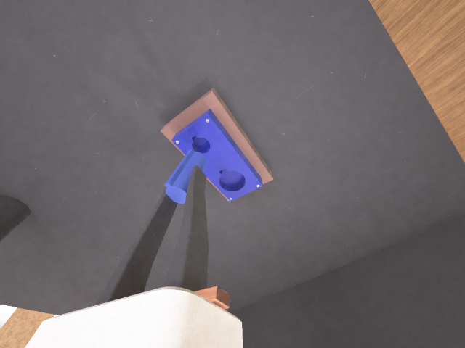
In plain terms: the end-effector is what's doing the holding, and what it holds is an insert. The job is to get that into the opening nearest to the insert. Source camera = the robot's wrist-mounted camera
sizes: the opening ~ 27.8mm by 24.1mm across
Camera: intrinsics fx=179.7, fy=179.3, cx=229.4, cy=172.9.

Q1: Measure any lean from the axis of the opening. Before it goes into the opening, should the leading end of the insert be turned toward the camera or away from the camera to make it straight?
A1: away
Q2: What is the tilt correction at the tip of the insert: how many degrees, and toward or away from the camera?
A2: 7.7° away from the camera
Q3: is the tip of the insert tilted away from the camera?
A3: no
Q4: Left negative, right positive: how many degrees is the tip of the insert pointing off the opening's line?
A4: 10.1°
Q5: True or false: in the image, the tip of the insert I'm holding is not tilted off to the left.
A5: True
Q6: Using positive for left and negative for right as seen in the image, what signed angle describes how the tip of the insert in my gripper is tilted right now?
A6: -10.1°
